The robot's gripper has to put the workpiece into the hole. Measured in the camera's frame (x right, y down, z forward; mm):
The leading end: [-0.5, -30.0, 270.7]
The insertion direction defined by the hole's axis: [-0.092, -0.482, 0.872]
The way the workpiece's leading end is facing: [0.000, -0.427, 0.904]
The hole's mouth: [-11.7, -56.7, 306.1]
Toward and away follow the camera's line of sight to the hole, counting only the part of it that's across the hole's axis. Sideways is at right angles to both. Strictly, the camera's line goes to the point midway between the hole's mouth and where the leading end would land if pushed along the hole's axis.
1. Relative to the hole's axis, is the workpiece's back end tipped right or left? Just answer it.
left
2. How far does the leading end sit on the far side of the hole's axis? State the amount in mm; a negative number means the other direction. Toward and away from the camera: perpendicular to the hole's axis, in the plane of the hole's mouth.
7.4
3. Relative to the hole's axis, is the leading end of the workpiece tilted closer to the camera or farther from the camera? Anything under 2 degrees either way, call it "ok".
farther
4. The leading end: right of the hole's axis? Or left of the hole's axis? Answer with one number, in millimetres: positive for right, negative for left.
5.8
